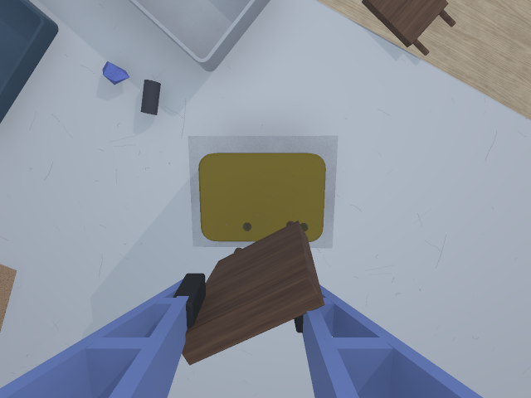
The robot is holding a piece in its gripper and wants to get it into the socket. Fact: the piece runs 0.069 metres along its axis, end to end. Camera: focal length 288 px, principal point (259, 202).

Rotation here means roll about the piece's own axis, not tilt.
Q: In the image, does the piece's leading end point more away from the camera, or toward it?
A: Away
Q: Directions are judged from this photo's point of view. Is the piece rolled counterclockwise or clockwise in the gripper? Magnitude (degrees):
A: Counterclockwise, 29°
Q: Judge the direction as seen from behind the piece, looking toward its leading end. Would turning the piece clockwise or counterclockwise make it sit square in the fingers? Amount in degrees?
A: Clockwise, 29°
